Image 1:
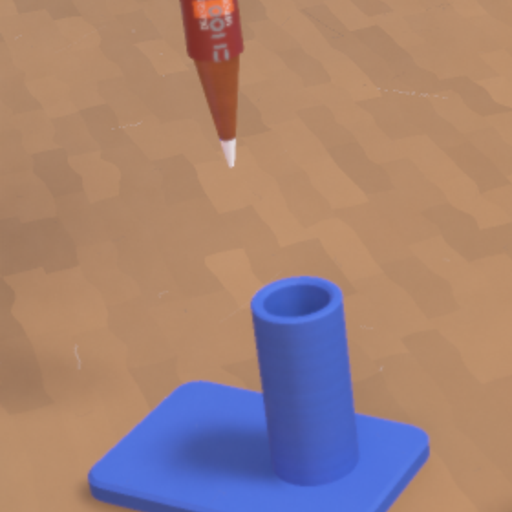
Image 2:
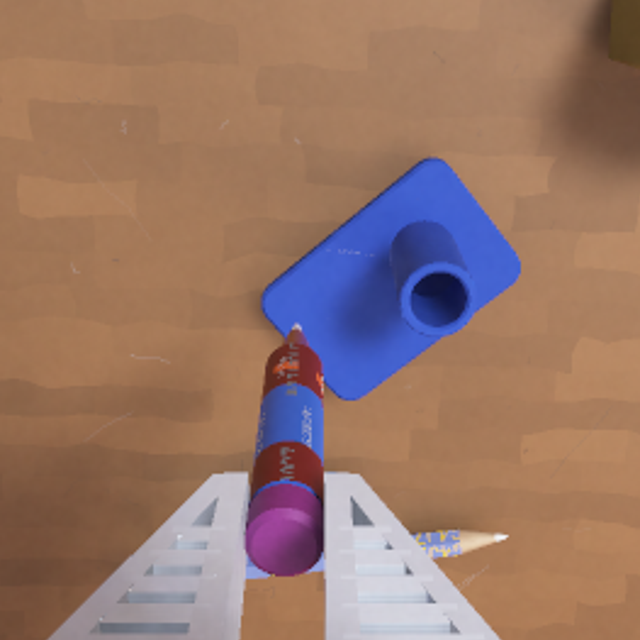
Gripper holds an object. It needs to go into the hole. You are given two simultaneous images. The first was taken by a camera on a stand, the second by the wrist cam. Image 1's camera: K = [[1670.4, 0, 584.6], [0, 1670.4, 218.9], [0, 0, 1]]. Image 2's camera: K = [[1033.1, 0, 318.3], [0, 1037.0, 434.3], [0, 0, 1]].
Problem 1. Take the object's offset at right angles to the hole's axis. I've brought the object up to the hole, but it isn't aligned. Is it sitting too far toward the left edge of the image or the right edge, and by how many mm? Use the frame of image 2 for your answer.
The left edge, 30.6 mm
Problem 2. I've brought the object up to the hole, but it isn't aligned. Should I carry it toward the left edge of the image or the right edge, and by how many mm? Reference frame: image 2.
The right edge, 30.6 mm
